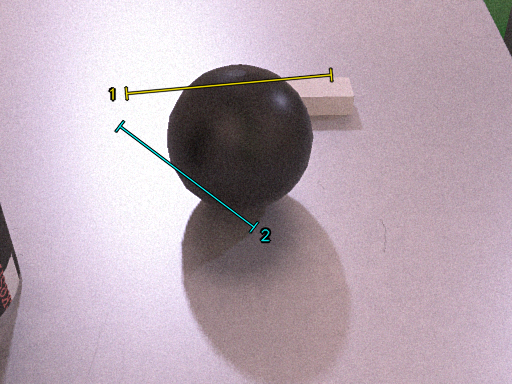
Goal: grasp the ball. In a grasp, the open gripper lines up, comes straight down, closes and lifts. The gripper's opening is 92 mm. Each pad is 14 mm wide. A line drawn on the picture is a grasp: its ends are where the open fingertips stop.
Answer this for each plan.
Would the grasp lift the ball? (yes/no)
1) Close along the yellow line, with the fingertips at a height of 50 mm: no
